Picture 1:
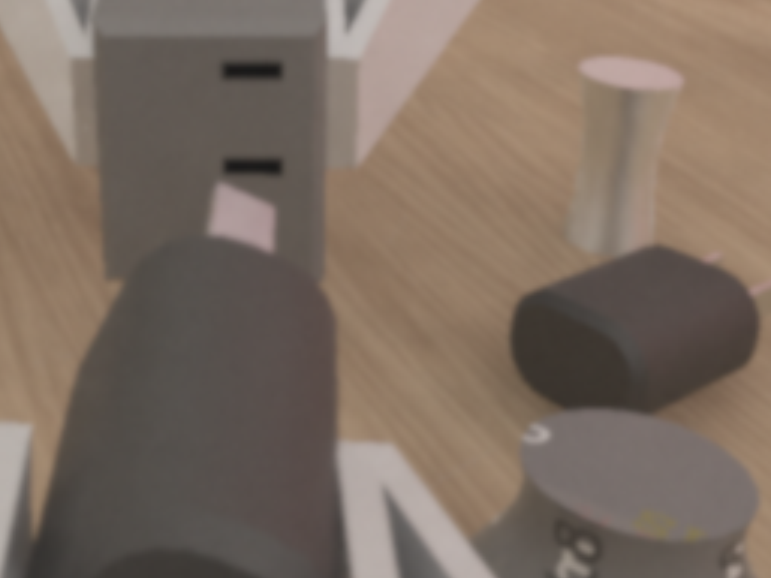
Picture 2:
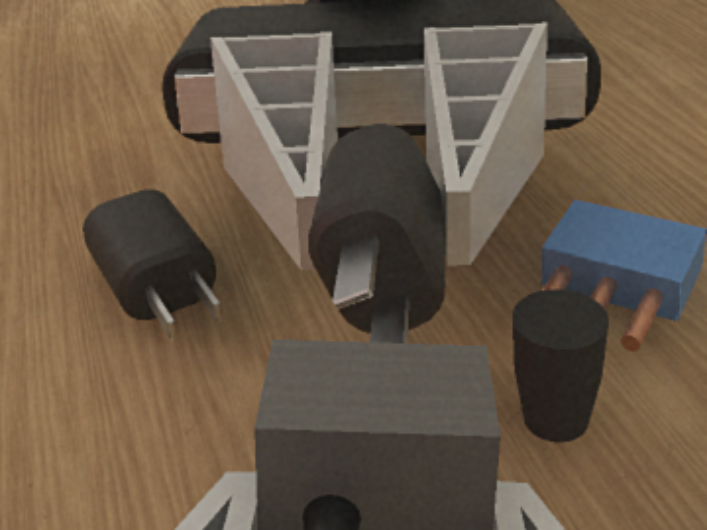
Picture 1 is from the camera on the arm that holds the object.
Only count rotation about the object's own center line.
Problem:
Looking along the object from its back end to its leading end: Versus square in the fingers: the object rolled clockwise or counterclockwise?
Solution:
Clockwise
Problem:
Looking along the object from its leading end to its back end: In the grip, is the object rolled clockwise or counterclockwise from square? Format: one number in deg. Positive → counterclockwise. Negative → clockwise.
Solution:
23
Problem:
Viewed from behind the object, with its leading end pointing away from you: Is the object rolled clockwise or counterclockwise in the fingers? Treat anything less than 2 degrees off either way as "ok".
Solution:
Clockwise
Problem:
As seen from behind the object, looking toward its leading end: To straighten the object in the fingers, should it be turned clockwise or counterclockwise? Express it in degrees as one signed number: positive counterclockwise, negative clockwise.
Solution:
23
